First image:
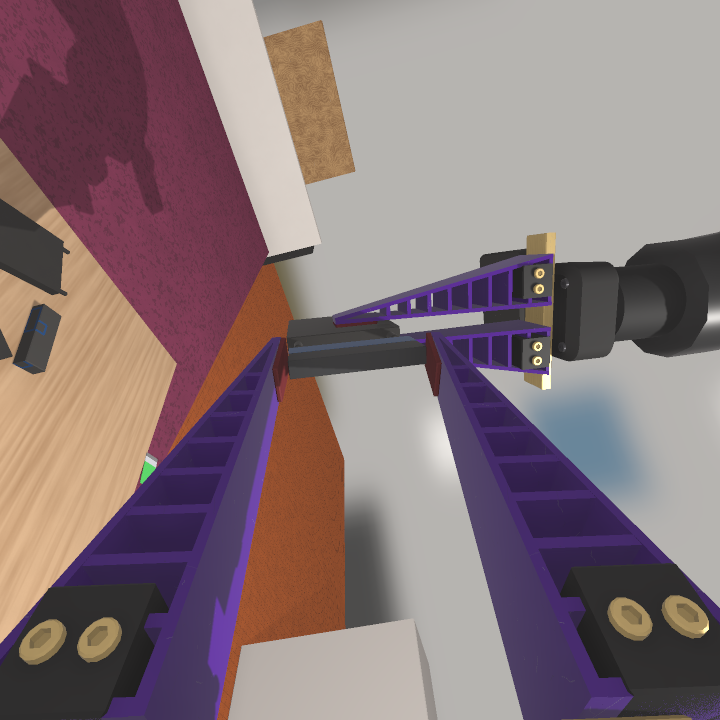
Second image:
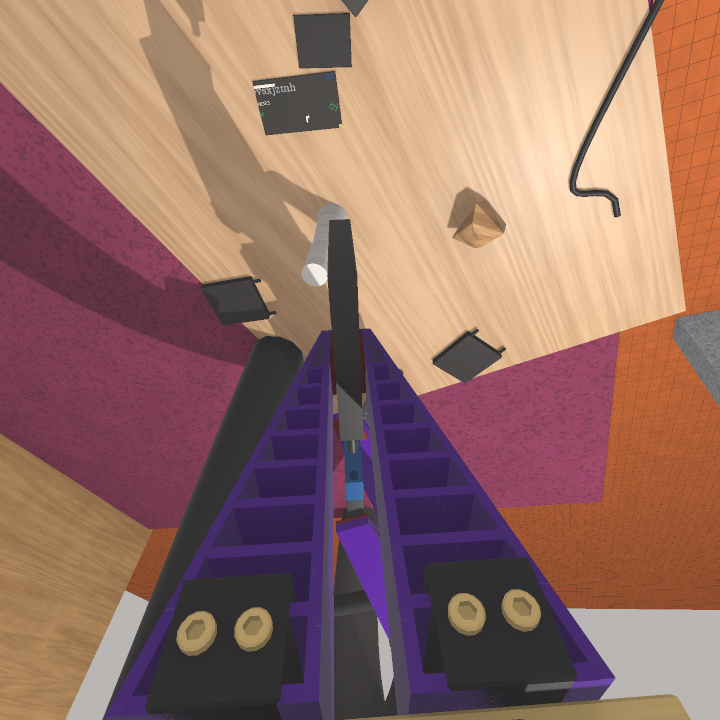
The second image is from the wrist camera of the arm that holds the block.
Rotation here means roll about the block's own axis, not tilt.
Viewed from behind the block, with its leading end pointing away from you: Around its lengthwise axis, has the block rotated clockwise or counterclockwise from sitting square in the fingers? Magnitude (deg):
0°

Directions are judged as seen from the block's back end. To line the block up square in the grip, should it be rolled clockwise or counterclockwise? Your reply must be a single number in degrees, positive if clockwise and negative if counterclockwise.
0

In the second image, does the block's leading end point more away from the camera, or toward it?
Away
